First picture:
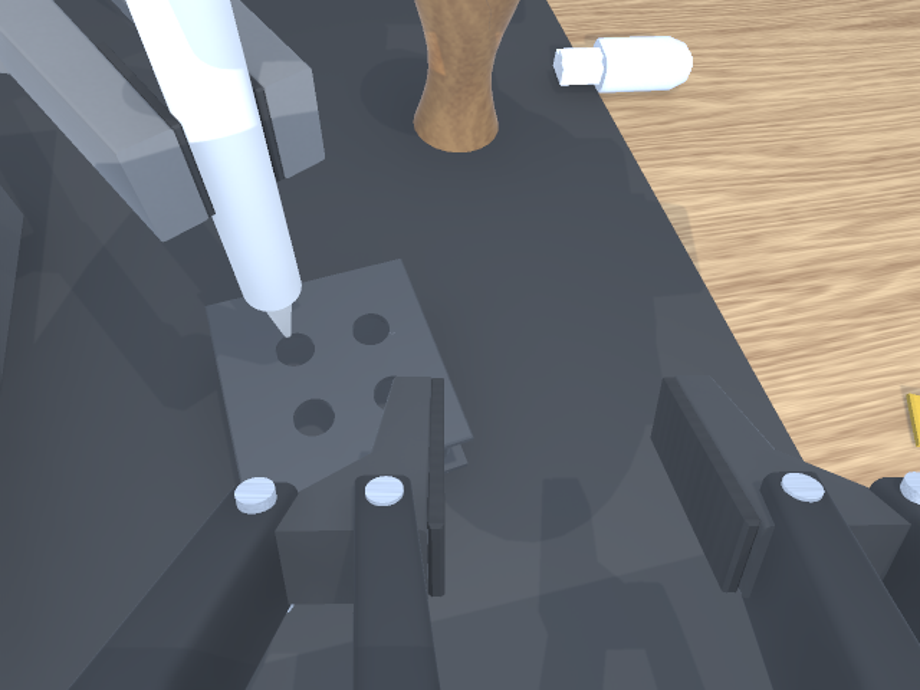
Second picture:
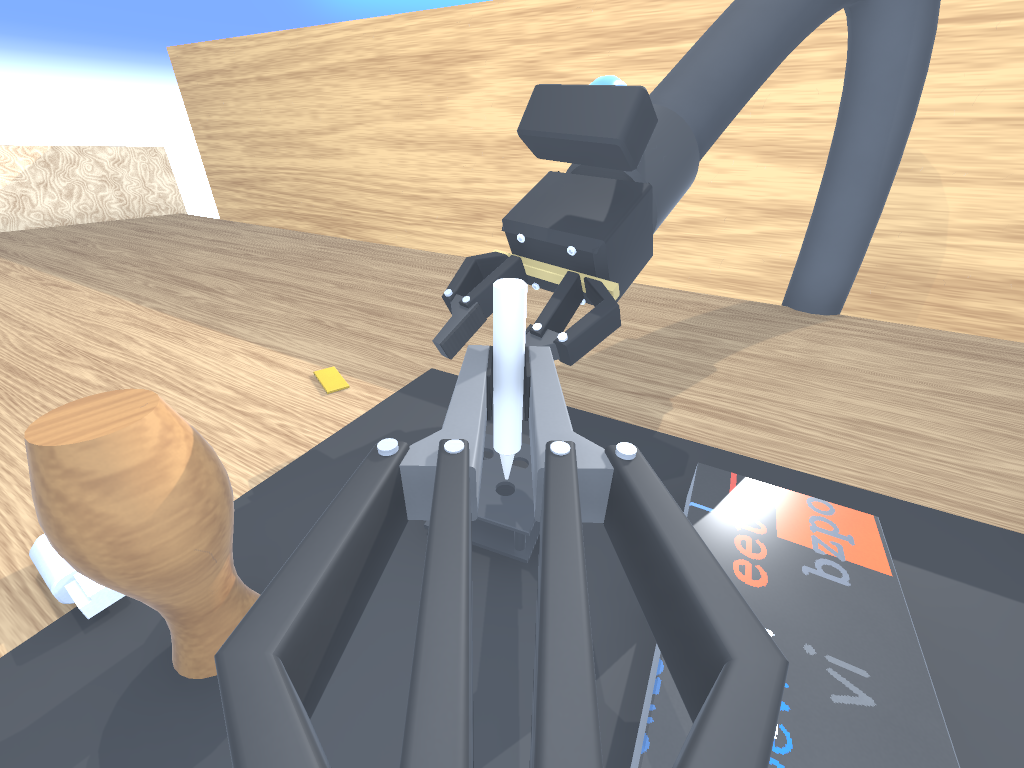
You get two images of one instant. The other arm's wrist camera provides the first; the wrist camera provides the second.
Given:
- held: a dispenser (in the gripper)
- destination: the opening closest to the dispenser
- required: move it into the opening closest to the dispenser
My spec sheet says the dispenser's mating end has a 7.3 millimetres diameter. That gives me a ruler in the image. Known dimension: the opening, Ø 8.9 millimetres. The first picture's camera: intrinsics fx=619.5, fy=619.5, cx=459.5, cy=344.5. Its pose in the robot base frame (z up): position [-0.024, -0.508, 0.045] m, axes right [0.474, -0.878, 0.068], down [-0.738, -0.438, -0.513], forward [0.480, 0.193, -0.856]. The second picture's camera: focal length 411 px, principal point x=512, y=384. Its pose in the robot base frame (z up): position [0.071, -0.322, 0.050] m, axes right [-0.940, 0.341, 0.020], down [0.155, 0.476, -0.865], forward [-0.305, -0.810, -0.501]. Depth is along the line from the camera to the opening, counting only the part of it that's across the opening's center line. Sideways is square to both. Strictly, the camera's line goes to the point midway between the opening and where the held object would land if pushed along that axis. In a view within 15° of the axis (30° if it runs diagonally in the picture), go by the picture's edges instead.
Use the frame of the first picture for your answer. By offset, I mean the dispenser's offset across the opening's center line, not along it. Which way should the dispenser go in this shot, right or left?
It should go right.
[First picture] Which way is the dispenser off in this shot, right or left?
It's off to the left.
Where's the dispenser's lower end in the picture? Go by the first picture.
x=287, y=334
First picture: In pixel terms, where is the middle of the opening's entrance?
x=295, y=349
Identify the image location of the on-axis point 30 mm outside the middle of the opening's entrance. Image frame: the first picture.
x=270, y=269
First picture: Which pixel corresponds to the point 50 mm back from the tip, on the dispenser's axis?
x=231, y=162
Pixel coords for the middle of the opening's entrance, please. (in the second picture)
x=505, y=488
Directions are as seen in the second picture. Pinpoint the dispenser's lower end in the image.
x=506, y=478
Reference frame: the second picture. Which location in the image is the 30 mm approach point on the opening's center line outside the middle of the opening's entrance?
x=506, y=433
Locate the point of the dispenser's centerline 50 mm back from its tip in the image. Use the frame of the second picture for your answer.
x=508, y=376
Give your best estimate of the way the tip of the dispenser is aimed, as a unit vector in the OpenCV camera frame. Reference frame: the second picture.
[-0.02, 0.87, 0.50]
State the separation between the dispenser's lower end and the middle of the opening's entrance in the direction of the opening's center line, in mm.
6 mm
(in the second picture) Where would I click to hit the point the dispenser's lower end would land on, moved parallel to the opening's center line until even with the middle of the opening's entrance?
x=506, y=489
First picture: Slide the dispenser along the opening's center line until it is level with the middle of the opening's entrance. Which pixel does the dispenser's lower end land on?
x=292, y=349
